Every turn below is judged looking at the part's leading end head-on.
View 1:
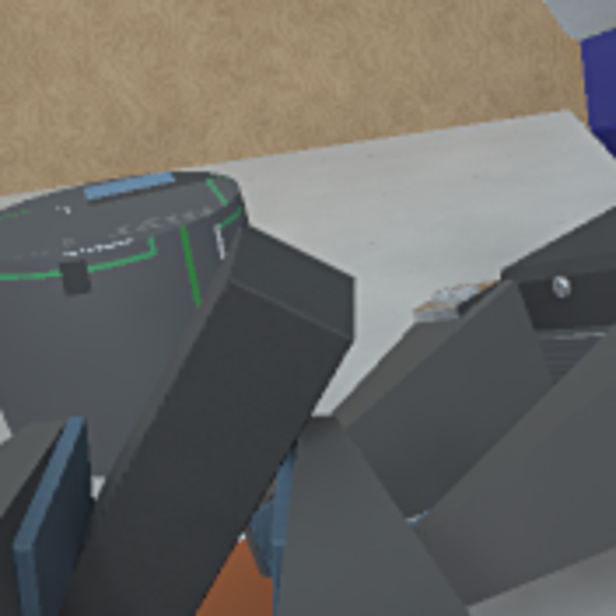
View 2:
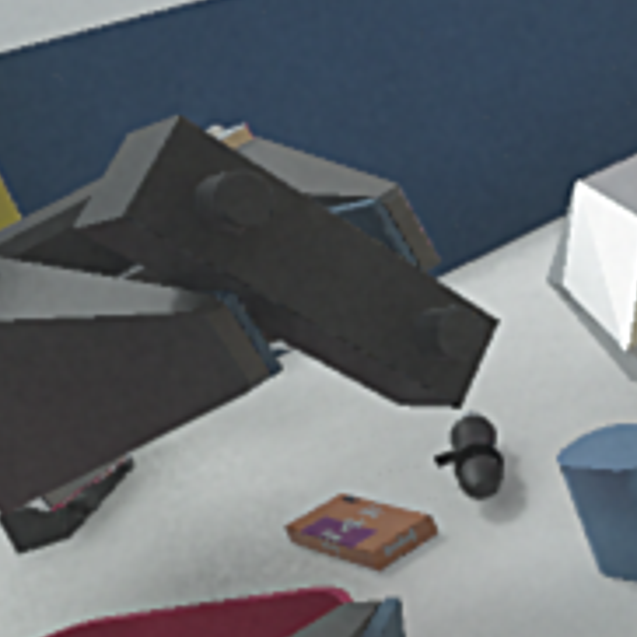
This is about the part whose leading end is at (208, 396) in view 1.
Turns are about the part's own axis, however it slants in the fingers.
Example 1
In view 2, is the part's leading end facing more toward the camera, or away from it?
toward

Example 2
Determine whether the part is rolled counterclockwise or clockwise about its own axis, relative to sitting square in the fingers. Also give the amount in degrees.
counterclockwise, 29 degrees
